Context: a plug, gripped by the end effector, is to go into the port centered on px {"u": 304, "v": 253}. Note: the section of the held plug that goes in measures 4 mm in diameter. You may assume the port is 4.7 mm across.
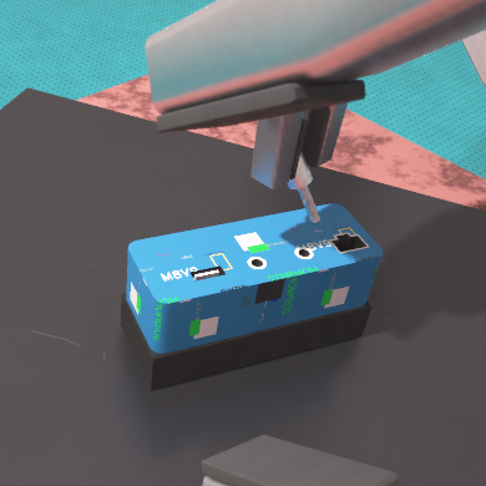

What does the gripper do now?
Tilt the plug's rear end 30.2 degrees right, pivoting on its tip. Shift the plug 1.5 mm left and 7.3 mm to the near side. Then slide it straight in.
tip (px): (315, 221)
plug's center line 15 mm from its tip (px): (303, 189)
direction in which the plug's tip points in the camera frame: [0.42, 0.76, 0.49]
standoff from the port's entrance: 10.7 mm
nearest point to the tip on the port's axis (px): (309, 231)
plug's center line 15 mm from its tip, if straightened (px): (323, 189)
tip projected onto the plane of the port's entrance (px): (310, 243)
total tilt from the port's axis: 30.2 degrees
